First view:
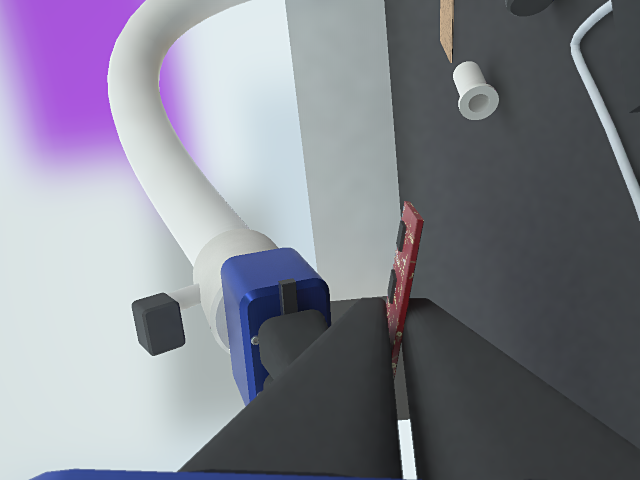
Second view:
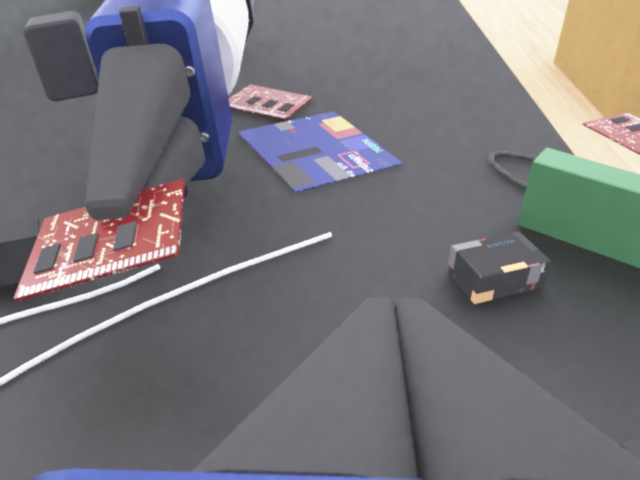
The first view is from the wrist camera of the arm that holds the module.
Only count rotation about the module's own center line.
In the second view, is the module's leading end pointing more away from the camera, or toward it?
Toward
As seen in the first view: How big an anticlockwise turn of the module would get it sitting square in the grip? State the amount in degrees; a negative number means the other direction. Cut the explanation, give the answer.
10
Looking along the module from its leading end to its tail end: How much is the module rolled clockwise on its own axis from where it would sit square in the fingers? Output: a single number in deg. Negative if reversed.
-10
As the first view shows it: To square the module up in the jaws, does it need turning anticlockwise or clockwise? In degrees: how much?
Anticlockwise, 10 degrees
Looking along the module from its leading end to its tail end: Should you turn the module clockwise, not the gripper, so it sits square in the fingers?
Yes
